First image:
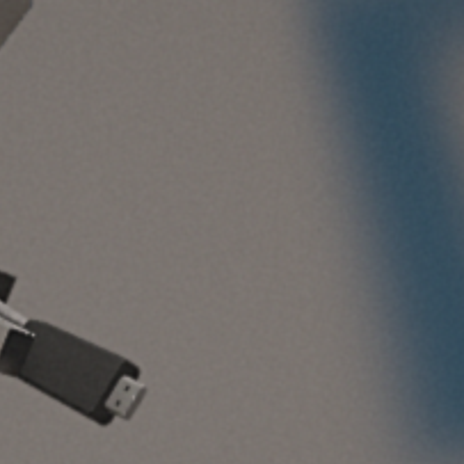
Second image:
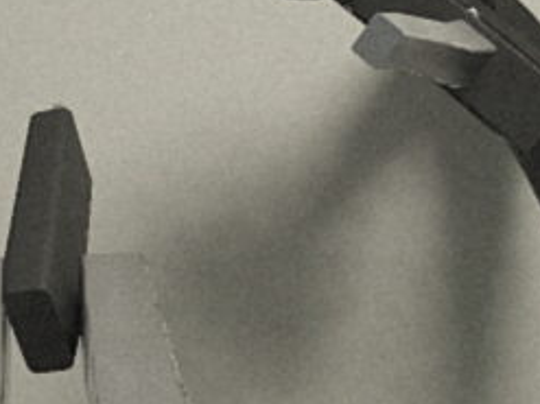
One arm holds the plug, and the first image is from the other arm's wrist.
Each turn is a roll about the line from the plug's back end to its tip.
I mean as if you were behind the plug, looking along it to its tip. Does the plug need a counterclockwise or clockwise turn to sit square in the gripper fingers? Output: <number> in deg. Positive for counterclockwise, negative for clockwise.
-13
